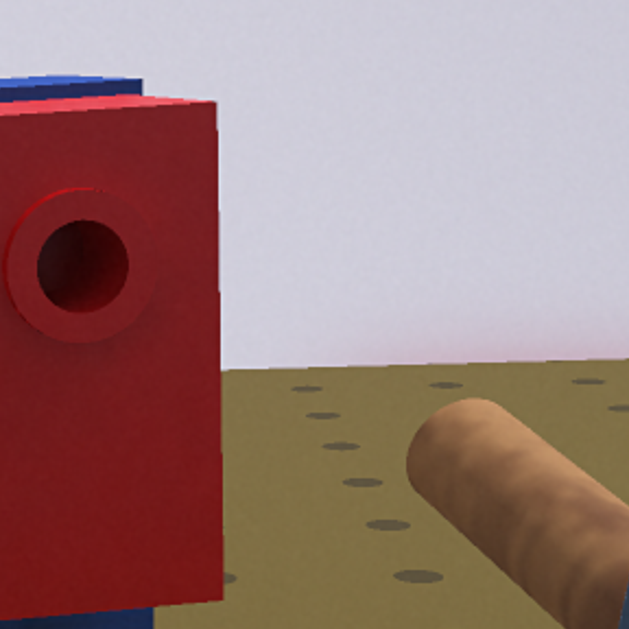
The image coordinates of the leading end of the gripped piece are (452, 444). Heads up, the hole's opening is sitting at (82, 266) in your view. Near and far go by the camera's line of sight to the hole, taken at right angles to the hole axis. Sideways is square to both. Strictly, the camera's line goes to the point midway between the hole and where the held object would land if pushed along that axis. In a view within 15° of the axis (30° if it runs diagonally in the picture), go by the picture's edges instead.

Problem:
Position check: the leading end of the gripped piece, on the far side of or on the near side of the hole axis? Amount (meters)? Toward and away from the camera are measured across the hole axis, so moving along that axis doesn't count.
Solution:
far side, 0.0027 m
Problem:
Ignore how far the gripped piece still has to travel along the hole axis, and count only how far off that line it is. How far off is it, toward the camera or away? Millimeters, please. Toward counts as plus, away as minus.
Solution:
-2.7 mm
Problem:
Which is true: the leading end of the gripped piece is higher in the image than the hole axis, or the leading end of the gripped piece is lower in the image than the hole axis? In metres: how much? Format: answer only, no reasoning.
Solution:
lower, 0.0014 m
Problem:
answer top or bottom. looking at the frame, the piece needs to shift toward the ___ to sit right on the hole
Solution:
top
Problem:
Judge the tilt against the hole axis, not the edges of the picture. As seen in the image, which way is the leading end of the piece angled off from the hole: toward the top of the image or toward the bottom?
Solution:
top
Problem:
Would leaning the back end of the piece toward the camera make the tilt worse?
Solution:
No
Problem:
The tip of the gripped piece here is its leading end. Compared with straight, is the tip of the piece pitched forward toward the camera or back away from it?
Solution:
The tip is pitched forward toward the camera.
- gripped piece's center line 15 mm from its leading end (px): (596, 566)
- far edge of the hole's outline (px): (124, 284)
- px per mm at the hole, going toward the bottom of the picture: 10.2
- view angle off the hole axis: 17 deg
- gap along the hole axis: 0.0758 m
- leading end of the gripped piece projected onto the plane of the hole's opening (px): (101, 290)
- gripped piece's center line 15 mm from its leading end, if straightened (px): (583, 502)
